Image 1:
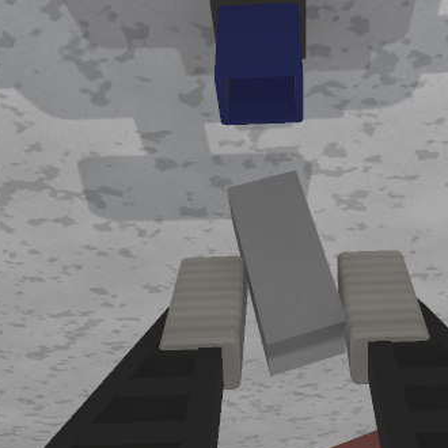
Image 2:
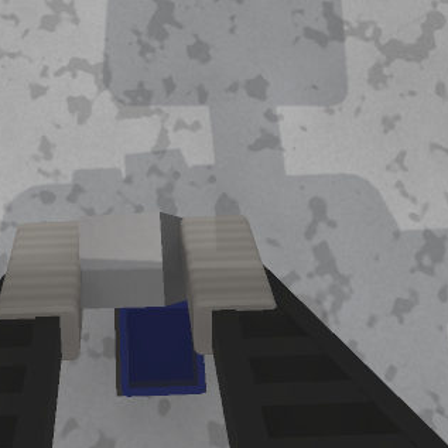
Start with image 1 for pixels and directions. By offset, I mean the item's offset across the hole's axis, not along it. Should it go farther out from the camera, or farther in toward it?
Farther in toward the camera, 14.1 mm.

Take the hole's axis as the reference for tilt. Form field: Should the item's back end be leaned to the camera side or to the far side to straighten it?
The back end should be leaned 4° to the far side.

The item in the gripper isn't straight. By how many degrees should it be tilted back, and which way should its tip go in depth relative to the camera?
4°, tip toward the camera

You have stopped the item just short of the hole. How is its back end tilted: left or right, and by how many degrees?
Right, 14°

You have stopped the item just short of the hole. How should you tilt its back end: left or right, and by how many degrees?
Left, 14°

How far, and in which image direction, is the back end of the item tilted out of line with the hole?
14° to the right
